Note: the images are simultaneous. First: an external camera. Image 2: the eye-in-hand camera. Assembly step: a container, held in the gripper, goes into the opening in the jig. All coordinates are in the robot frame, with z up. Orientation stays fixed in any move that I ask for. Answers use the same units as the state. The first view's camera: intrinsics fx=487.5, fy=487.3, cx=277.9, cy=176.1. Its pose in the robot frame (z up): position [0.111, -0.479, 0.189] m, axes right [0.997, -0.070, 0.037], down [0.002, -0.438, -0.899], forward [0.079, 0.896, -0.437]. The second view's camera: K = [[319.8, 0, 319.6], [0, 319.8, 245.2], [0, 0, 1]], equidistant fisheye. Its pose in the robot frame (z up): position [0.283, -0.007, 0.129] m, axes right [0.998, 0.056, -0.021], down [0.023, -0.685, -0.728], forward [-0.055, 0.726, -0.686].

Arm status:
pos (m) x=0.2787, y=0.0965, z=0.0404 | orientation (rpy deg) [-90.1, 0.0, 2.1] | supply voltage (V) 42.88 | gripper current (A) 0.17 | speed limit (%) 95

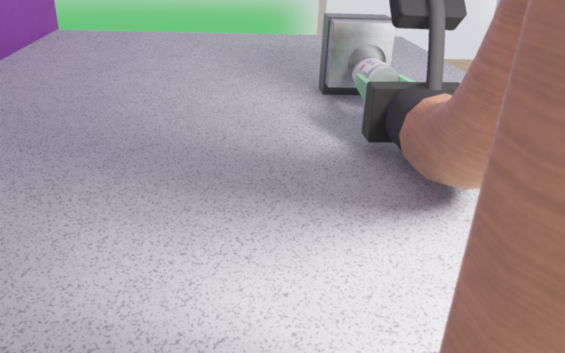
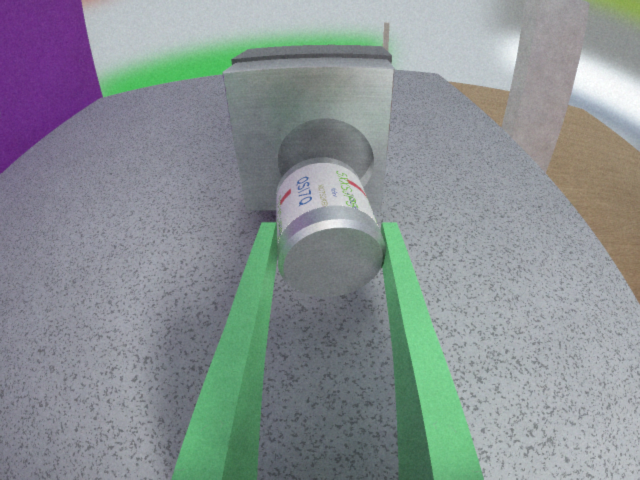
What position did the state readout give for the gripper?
x=0.2787, y=0.0965, z=0.0404
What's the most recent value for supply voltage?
42.88 V
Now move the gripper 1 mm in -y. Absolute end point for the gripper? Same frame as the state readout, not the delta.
x=0.2787, y=0.0955, z=0.0404
